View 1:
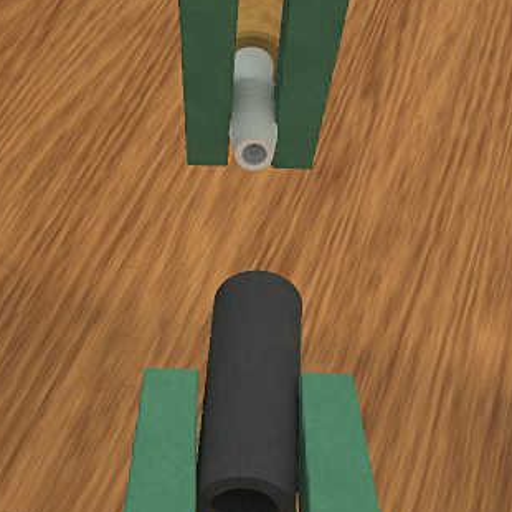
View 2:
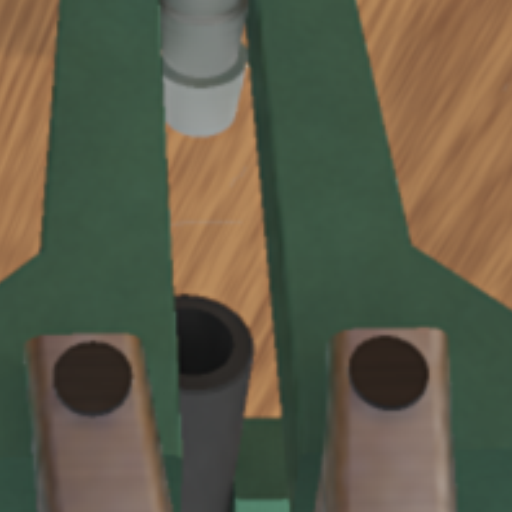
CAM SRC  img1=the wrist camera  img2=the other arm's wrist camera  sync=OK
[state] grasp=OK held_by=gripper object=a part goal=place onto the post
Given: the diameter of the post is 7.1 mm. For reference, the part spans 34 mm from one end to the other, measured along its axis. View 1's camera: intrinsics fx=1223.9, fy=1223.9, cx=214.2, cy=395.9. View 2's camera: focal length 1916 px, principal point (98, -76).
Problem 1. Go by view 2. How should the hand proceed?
Swing the part's back end 4° right, pivoting on its leading end. Move the part 2.5 mm closer to the camera. Then slide it straight on.
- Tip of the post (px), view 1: (254, 154)
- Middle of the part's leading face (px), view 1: (258, 303)
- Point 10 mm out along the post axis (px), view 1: (255, 196)
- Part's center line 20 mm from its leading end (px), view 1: (250, 416)
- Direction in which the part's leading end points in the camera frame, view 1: [0.07, -0.71, 0.70]
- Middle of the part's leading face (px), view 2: (190, 341)
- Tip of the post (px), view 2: (198, 111)
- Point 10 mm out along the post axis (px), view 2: (196, 205)
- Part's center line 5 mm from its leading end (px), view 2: (185, 379)
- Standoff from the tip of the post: 29.0 mm
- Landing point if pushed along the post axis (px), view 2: (196, 88)
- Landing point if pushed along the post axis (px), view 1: (253, 169)
